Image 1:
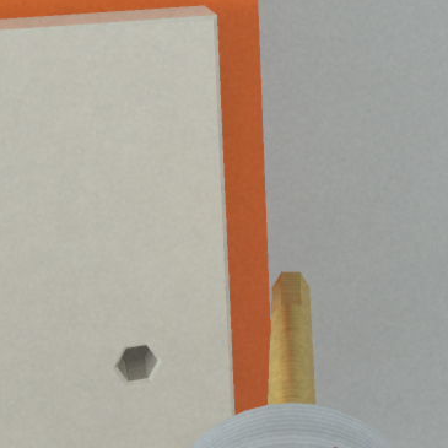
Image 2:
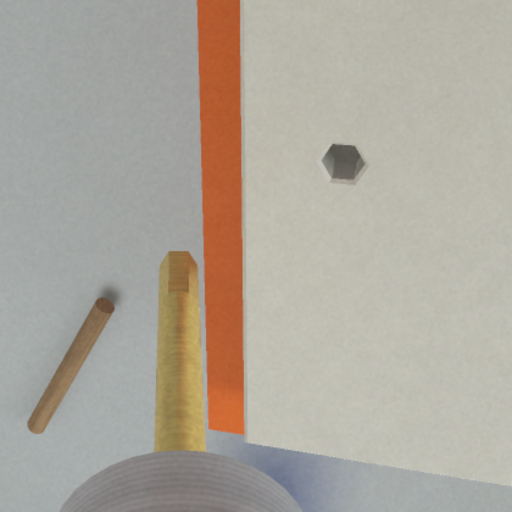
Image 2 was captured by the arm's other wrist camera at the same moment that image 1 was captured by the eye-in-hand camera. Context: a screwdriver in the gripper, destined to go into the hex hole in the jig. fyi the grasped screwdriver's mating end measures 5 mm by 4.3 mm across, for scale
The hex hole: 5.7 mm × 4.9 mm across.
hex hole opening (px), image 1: [137, 365]
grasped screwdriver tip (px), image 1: [290, 286]
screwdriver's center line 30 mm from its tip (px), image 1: [291, 419]
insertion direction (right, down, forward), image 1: [-0.26, -0.12, 0.96]
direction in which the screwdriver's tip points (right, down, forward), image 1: [0.00, -0.13, 0.99]
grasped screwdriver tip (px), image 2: [178, 264]
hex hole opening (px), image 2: [342, 163]
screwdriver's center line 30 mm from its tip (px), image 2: [179, 427]
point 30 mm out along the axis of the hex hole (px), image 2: [316, 292]
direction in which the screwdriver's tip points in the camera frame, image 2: [0.00, -0.33, 0.94]
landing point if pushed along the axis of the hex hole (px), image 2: [194, 231]
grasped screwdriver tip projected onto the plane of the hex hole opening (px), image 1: [275, 260]

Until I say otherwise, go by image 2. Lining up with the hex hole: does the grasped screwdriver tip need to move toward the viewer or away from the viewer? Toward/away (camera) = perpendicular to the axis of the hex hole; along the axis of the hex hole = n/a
toward

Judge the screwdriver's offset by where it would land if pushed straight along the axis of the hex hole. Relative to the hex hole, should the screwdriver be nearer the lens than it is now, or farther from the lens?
Nearer

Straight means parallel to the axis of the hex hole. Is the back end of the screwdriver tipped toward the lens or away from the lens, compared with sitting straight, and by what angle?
Toward the lens, 4°

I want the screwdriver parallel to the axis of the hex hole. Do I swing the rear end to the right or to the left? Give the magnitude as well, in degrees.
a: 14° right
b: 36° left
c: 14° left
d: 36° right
c

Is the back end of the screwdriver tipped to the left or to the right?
right

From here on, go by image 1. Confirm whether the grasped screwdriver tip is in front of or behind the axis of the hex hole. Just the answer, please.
in front
